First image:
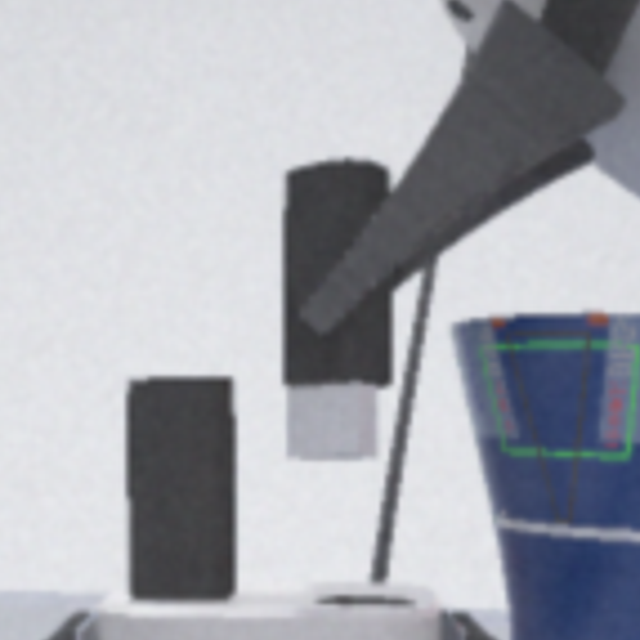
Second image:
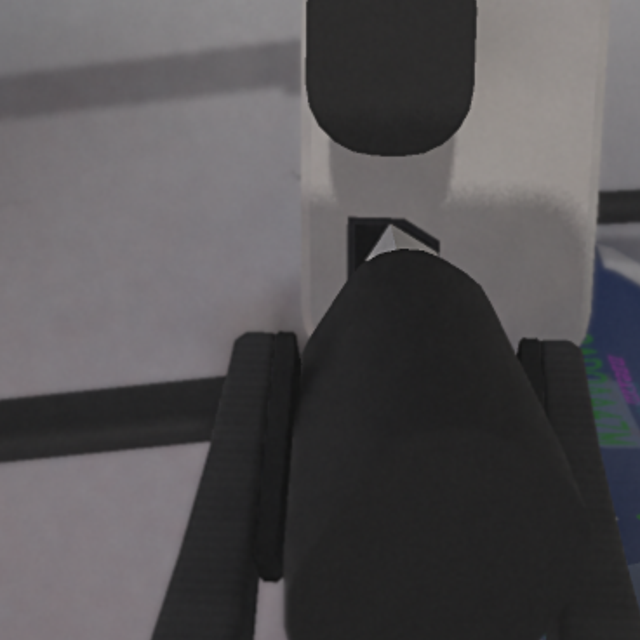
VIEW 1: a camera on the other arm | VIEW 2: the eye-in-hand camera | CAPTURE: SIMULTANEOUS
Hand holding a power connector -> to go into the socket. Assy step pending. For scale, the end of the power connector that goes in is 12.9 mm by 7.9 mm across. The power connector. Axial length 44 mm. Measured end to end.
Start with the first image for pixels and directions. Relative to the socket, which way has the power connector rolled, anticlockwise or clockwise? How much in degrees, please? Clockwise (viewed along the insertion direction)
32° clockwise
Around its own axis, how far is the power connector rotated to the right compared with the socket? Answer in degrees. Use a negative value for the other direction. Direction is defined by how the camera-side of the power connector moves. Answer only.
-32
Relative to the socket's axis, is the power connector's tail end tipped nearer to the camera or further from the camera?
Further
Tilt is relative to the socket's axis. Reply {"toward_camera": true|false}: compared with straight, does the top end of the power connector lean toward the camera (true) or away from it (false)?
{"toward_camera": false}
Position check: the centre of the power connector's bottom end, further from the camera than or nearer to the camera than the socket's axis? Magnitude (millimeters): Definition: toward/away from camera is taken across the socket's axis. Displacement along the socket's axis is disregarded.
0.3 mm further
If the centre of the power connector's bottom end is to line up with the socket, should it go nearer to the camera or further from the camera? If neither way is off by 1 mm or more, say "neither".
neither
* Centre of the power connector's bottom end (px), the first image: (337, 458)
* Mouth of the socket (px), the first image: (365, 600)
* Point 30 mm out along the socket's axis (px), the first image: (367, 398)
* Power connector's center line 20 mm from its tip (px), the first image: (337, 325)
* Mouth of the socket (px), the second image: (392, 285)
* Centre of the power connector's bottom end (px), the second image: (387, 307)
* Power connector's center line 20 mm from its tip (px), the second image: (403, 395)
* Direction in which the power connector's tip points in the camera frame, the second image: [-0.05, -0.21, 0.98]
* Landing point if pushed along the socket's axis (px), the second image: (393, 246)
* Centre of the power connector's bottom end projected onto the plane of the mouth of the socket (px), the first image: (336, 600)
